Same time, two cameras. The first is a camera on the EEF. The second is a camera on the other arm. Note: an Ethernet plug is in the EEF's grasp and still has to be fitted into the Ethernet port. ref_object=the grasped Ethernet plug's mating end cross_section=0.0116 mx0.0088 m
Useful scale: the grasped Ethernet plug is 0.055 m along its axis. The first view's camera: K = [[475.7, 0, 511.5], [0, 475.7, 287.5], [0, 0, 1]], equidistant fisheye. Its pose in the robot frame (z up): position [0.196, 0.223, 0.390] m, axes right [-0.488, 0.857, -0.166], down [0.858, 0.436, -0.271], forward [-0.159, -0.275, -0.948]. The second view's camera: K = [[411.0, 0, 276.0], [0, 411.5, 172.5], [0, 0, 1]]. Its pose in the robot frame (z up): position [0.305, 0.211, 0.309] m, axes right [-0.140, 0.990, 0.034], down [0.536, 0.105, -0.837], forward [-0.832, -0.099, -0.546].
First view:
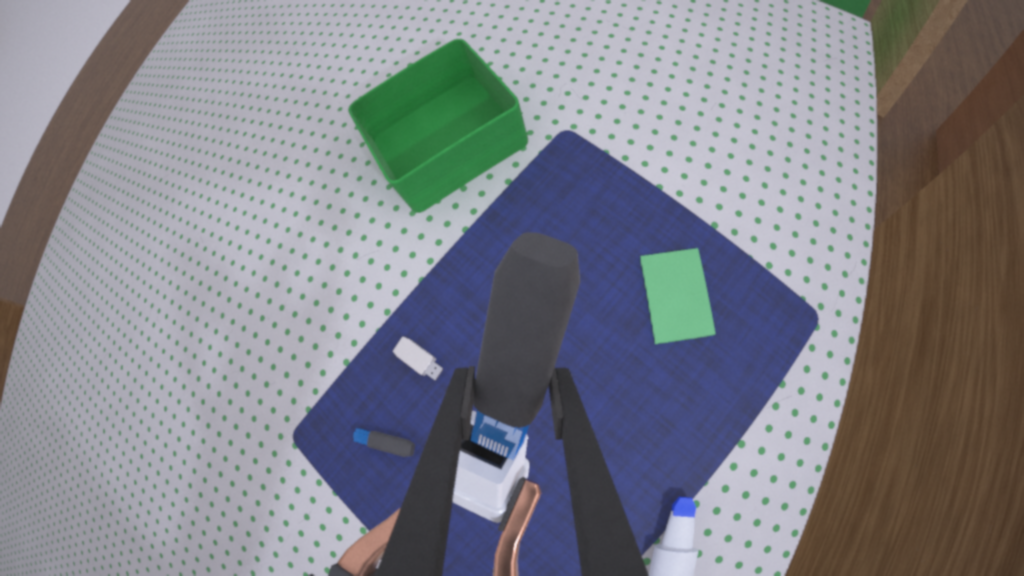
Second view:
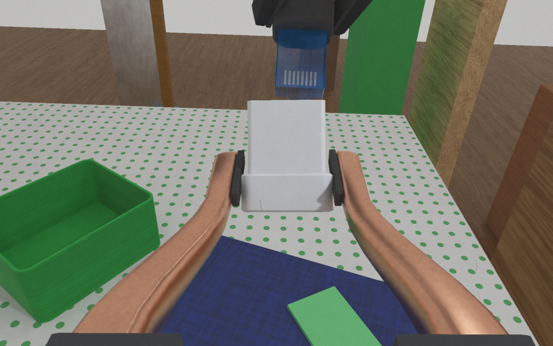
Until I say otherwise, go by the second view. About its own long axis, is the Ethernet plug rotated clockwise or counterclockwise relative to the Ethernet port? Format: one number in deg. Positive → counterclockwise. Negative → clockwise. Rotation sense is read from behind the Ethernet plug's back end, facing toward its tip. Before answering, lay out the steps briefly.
Across its tip, its midline runs from [275, 91] to [323, 94]
Matched to the Ethernet port, that would run from [275, 91] to [323, 94]
So it's rolled about 0°
Final answer: 0

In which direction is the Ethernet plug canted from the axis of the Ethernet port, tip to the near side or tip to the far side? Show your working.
Tip at [299, 92]
20 mm back along its center line: [303, 17]
If it were straight, that would be at [298, 9]
The difference has a component of 6.3 px to the far side
At about 1.64 px/mm, that's 6.3 / 1.64 = 3.8 mm
Its back end leans asin(3.8 / 20) = 11° that way, so its tip points to the near side
Final answer: Near side

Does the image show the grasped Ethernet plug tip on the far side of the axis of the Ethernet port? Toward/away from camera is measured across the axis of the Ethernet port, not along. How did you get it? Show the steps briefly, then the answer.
The second view: tip at [299, 92], Ethernet port at [286, 106]
The first view: tip at [497, 442], Ethernet port at [485, 446]
Let g be the gap along the axis, d the offset away from the second view's camera, and s the offset to the right in the second view
s ≈ 3.1 mm
In the second view it looks 3.2 mm out along the axis: 0.98 g - 0.17 d = 3.2
In the first view it looks 1.0 mm out along the axis: 0.49 g + 0.76 d - 0.43 s = 1.0
Solving: g = 3.4 mm, d = 0.9 mm
Final answer: Yes

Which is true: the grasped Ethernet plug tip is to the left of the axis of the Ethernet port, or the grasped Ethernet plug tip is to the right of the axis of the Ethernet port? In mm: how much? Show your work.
Tip at [299, 92], Ethernet port at [286, 106]
Gap along the axis ≈ 3.4 mm
Pushed straight in, it lands at [299, 107]
Its miss has a component of 13.0 px right
Scale that way ≈ 4.19 px/mm
Offset = 13.0 / 4.19 = 3.1 mm
Final answer: 3.1 mm right
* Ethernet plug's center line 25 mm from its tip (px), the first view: [515, 371]
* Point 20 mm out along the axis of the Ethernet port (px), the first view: [484, 402]
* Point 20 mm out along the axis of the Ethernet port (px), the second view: [285, 23]
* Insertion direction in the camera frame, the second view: [0.01, 1.00, -0.02]
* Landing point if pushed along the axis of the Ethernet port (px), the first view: [497, 448]

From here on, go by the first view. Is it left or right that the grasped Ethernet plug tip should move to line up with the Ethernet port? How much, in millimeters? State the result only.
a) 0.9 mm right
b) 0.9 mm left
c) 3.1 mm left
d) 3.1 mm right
c

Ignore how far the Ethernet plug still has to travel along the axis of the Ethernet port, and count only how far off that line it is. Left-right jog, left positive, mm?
3.1 mm
